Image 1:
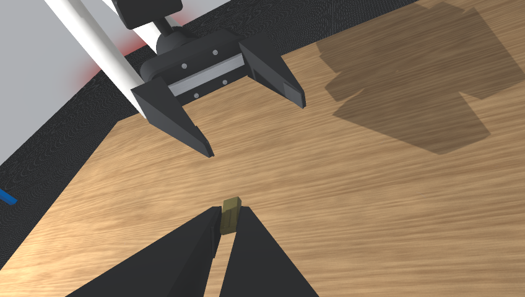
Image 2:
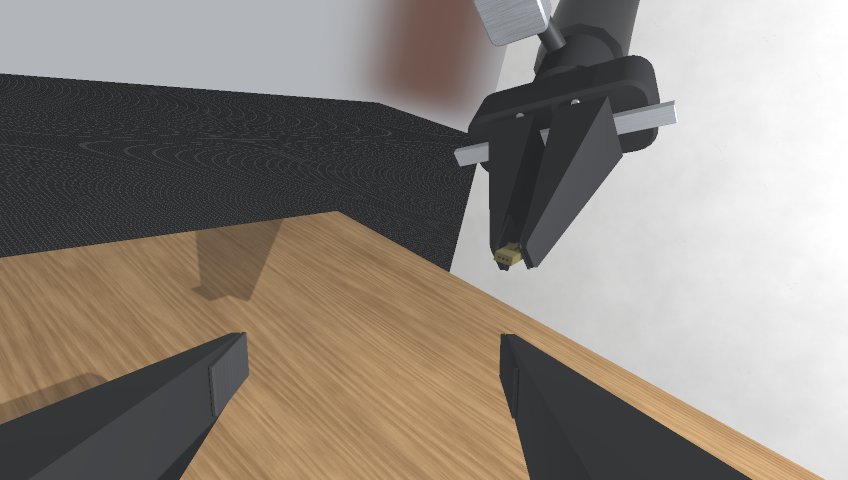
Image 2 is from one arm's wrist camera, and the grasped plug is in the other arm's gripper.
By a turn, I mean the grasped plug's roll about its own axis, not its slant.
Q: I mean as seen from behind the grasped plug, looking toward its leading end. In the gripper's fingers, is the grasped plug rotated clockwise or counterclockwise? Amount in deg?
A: 24° counterclockwise

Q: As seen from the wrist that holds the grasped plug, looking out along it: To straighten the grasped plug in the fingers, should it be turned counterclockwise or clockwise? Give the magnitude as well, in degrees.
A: 24° clockwise

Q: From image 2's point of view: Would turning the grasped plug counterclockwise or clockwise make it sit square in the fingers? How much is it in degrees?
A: 24° counterclockwise

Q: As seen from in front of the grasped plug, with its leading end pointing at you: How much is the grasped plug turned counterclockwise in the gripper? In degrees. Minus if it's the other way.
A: -24
